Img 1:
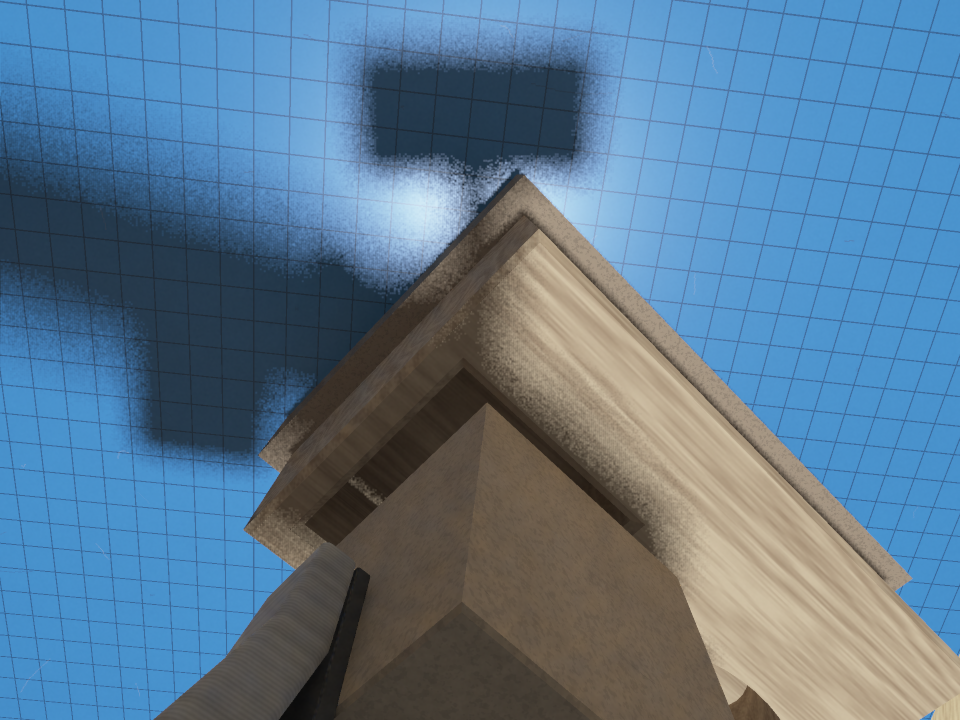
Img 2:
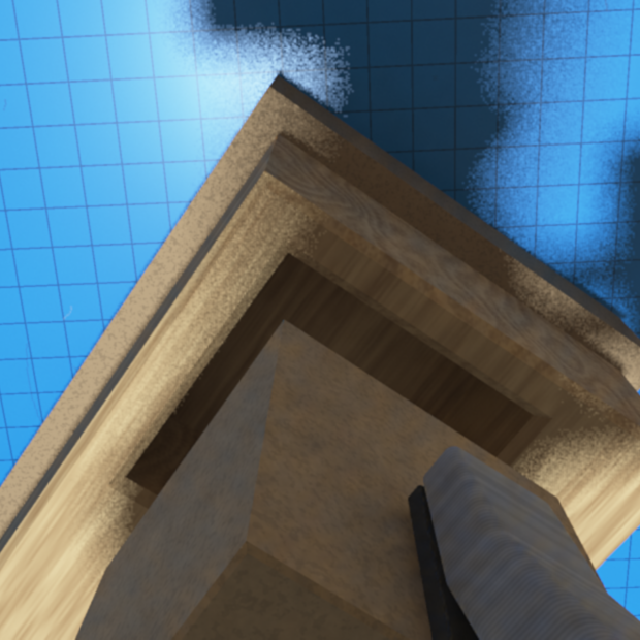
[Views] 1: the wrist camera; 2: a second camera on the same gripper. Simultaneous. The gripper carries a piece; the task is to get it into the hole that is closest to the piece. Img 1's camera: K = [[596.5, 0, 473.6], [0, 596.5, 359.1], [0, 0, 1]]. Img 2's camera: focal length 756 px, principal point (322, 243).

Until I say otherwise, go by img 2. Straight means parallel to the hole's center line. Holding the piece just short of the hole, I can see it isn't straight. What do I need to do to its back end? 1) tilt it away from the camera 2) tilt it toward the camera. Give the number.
1
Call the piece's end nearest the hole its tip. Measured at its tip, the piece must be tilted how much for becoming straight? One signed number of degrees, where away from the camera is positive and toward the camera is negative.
-3.7°
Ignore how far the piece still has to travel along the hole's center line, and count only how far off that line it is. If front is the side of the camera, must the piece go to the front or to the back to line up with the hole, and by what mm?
To the front, 5.1 mm.
